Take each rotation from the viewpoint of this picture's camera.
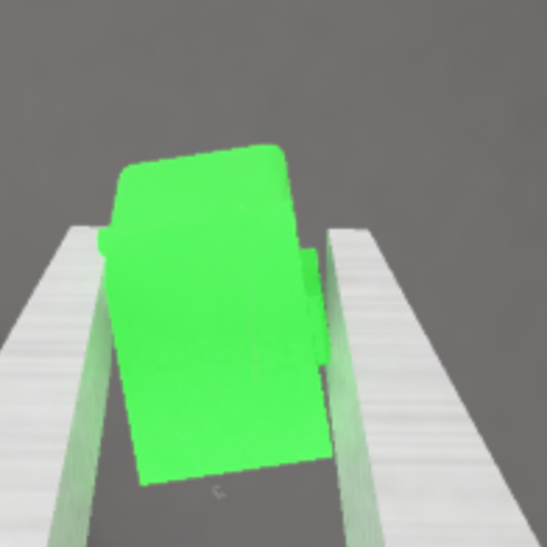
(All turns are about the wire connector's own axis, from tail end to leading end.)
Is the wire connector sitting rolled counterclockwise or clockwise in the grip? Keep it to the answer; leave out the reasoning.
counterclockwise
